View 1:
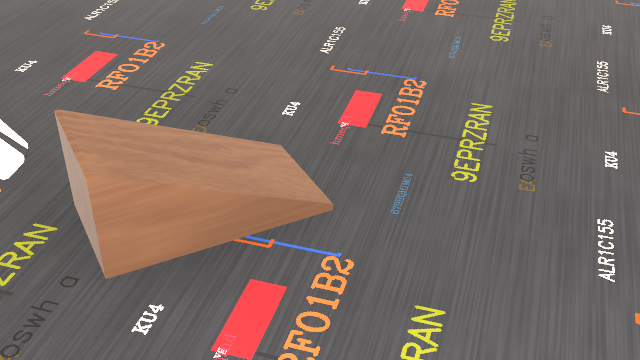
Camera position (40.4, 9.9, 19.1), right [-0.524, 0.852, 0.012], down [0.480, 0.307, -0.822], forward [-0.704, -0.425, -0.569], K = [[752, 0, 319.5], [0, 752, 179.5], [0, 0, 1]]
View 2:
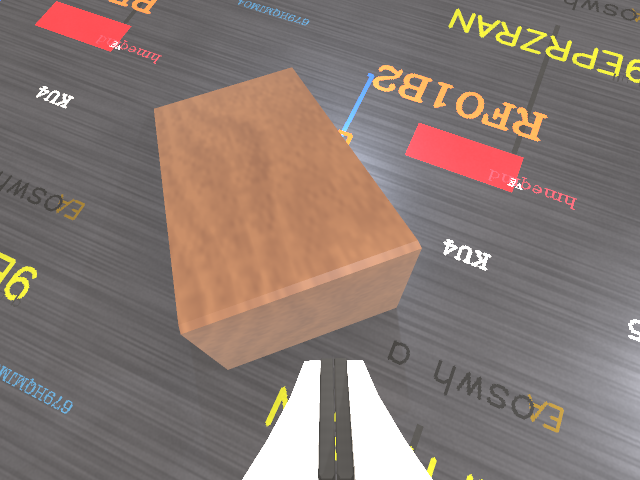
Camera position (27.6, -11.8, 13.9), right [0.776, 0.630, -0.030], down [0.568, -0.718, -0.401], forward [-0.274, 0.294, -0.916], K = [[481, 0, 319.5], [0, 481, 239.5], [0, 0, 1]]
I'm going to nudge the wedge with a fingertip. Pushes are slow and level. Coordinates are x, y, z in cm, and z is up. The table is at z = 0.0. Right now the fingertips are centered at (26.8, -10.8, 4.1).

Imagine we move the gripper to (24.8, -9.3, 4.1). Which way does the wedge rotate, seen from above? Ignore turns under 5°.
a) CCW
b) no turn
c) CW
b

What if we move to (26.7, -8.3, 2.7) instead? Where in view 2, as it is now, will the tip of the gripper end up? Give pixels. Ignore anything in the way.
(392, 301)

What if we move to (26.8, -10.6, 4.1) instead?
(342, 369)

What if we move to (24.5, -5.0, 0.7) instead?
(390, 195)

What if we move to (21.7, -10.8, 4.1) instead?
(156, 234)
